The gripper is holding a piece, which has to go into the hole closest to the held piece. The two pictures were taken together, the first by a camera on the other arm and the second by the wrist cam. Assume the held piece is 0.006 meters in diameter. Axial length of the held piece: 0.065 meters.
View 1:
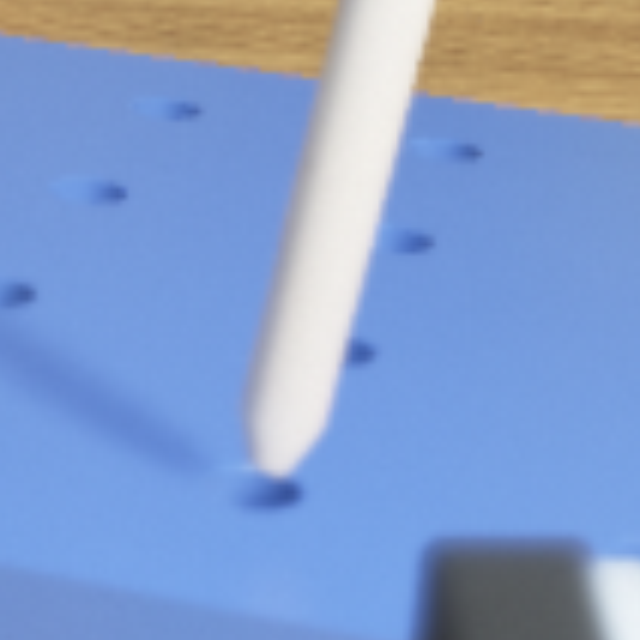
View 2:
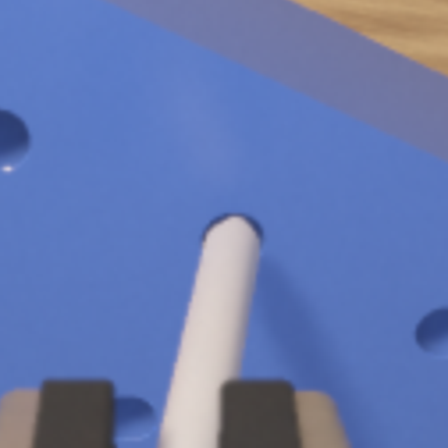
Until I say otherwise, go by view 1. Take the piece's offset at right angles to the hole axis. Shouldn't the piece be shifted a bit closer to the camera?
No
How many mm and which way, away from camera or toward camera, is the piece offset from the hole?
3.5 mm toward the camera.
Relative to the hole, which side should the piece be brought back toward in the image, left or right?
Left
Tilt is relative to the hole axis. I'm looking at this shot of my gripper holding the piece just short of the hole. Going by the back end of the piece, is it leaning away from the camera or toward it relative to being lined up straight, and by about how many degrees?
Away from the camera, 4.5°
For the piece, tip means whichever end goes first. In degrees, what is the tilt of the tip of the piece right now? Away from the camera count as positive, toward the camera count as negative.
-4.5°
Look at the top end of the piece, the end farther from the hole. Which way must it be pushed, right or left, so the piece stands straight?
Left
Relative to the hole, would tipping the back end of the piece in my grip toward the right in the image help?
No
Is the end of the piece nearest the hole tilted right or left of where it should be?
left
